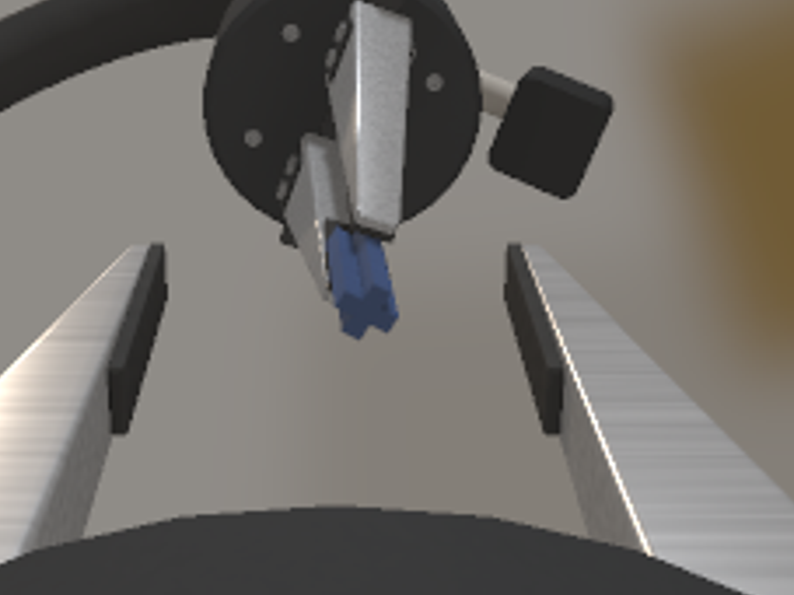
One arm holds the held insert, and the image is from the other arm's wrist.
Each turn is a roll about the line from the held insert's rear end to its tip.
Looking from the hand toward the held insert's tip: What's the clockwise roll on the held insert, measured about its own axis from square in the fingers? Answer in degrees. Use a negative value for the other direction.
-11

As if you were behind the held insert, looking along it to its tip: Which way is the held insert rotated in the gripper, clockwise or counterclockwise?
counterclockwise
